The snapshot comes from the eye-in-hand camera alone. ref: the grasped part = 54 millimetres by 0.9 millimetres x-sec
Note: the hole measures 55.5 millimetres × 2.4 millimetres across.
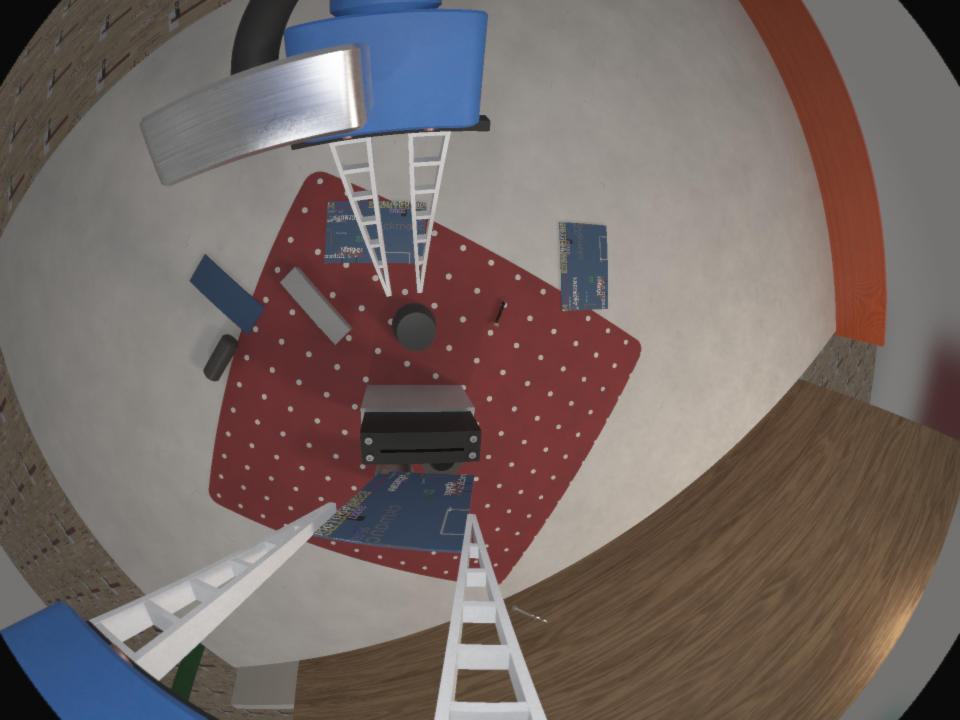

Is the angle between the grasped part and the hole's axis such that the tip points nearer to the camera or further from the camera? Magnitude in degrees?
further, 16 deg
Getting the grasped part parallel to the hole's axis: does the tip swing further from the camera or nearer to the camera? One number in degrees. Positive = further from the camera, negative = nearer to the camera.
-16
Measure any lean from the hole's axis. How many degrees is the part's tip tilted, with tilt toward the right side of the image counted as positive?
13°
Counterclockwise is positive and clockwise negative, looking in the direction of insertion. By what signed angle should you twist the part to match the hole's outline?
-2°
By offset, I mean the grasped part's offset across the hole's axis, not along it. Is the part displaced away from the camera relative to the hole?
No
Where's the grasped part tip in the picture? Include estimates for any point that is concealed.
(426, 473)
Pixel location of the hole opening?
(422, 450)
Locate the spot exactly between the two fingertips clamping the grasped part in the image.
(398, 514)
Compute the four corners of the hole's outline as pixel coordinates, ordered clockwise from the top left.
(380, 449), (463, 447), (463, 450), (380, 452)
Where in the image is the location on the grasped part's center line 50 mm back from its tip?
(407, 507)
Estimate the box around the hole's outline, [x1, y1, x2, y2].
[380, 447, 463, 452]
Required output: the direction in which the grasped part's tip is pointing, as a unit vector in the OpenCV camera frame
[0.02, 0.03, 1.00]
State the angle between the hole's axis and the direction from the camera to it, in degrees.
28 deg
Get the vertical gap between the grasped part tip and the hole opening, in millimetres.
33.4 mm
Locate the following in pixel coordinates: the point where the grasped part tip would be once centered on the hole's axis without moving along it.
(427, 477)
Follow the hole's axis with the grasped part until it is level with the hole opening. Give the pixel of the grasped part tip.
(422, 447)
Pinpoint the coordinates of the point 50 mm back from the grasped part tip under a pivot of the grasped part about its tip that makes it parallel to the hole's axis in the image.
(437, 530)
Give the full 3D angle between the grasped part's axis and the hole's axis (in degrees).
21 deg
